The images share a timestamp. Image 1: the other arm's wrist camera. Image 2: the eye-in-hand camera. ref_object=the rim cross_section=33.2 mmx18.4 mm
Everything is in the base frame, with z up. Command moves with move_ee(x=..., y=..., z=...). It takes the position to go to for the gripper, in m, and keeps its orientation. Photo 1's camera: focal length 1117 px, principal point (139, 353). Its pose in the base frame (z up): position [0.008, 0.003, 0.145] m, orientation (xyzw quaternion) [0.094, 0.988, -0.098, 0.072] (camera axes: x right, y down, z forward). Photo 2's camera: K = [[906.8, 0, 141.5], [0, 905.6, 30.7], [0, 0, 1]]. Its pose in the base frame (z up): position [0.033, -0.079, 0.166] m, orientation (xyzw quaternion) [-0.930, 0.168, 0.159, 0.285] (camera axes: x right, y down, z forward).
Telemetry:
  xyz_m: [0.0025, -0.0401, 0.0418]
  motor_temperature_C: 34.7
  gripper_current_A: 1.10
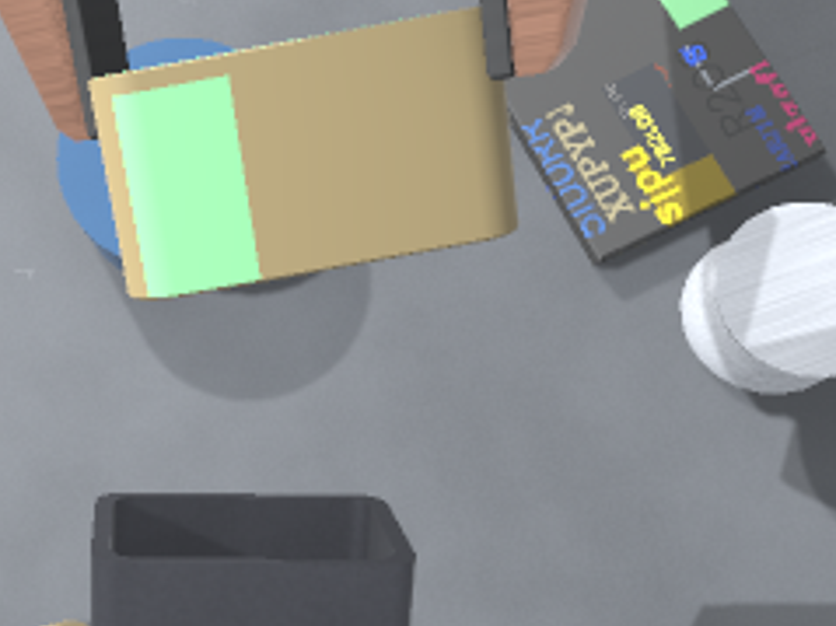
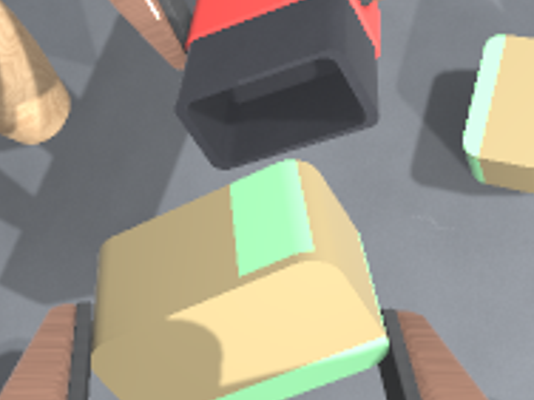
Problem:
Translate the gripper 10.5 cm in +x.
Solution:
move_ee(x=0.1075, y=-0.0401, z=0.0418)
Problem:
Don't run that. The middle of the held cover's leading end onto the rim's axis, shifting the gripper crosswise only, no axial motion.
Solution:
move_ee(x=0.0076, y=-0.0415, z=0.0418)
